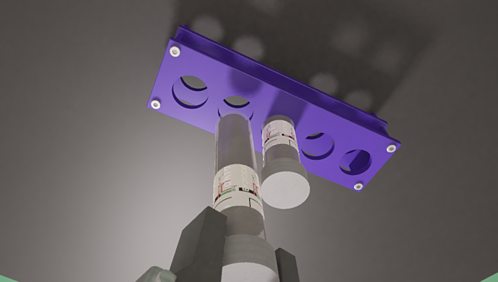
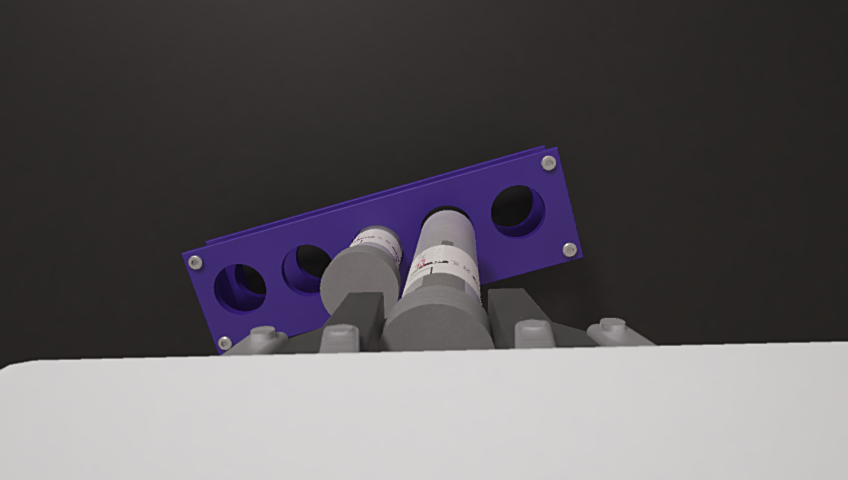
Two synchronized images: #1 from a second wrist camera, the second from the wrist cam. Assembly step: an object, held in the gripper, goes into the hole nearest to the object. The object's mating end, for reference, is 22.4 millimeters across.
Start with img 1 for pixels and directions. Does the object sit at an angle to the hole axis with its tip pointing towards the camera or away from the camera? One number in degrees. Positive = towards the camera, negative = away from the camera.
-1
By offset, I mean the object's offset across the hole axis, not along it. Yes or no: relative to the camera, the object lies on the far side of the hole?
Yes
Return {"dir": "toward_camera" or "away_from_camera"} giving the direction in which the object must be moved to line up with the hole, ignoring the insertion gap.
{"dir": "toward_camera"}
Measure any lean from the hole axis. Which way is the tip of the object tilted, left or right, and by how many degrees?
Left, 4 degrees
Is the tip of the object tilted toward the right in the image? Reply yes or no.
no
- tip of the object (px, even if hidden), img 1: (233, 125)
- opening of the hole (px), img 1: (235, 111)
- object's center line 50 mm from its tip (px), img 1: (235, 173)
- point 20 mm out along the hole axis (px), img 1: (234, 127)
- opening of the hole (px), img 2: (446, 232)
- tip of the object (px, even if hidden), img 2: (447, 236)
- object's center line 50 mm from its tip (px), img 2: (444, 272)
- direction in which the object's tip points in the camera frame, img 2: [0.06, -0.25, 0.97]
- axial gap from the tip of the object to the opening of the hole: 16.4 mm
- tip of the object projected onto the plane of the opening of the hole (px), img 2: (446, 229)
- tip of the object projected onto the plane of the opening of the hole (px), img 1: (234, 113)
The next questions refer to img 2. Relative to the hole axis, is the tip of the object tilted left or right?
right
